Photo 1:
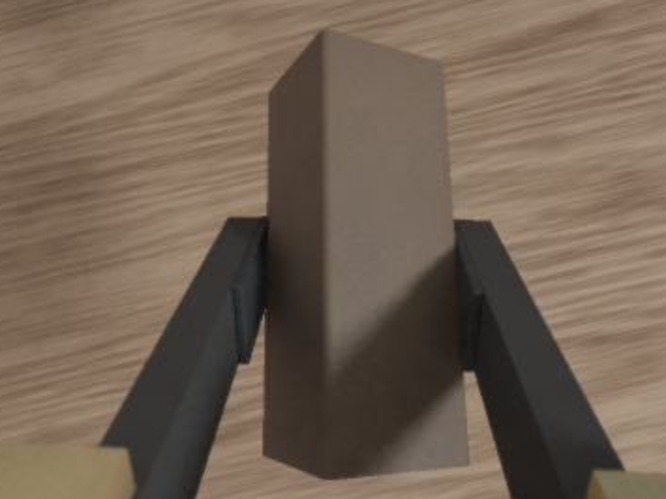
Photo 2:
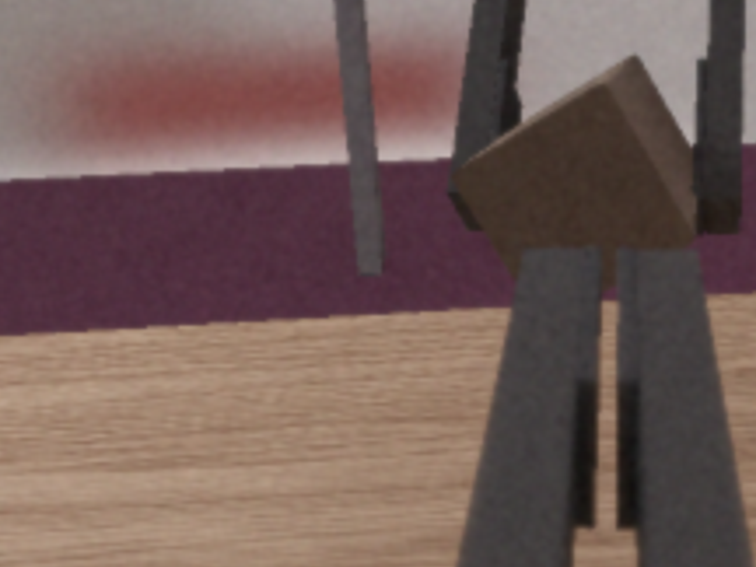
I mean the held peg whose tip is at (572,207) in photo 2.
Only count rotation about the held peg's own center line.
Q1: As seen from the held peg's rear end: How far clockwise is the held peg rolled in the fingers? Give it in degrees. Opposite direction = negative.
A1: 29.8
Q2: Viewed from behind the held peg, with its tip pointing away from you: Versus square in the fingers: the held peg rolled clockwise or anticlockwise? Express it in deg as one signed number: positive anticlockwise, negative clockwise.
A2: -29.8
